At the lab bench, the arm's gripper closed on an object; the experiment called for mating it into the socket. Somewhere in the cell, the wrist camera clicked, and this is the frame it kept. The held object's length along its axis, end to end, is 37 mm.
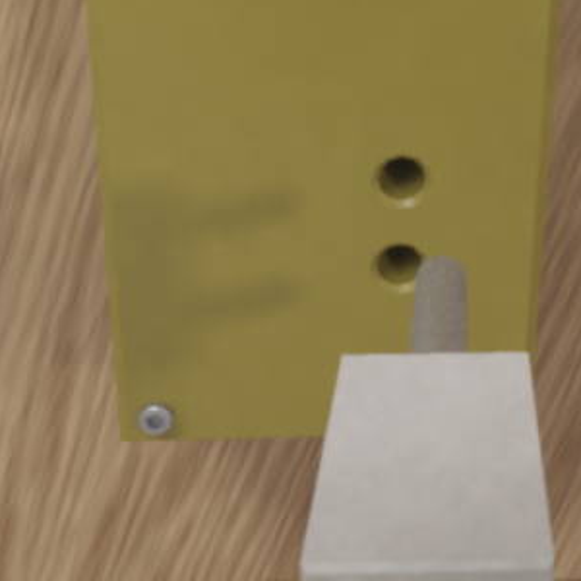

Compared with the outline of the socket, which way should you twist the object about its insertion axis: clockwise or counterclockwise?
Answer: Twist it clockwise.

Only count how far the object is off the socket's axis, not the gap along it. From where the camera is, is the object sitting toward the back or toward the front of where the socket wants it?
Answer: front

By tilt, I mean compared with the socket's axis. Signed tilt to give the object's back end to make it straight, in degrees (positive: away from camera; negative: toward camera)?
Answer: +2.1°

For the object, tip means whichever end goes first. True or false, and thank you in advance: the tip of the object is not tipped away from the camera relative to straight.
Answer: False

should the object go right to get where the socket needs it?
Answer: no

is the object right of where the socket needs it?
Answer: yes

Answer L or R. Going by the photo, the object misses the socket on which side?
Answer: R

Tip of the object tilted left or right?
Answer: Right
